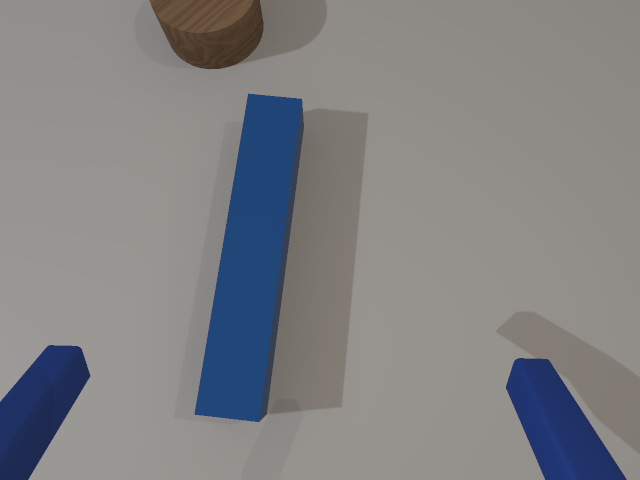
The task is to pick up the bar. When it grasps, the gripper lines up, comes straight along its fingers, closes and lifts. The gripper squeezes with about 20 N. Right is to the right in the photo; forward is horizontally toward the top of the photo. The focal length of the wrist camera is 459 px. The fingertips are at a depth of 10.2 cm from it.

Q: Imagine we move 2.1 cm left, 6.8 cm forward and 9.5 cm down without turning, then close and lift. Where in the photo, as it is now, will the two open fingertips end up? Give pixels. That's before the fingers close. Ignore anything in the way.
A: (160, 208) and (364, 213)

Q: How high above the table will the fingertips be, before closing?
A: 1.2 cm

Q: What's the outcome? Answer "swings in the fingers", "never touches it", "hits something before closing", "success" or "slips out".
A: success
